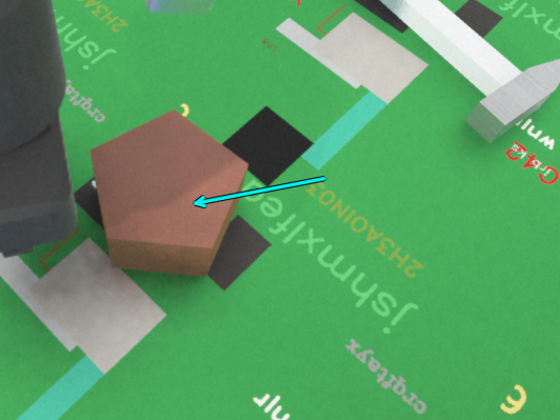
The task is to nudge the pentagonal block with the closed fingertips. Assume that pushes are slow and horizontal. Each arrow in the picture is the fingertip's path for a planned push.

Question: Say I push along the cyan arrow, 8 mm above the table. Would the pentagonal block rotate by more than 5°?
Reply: No
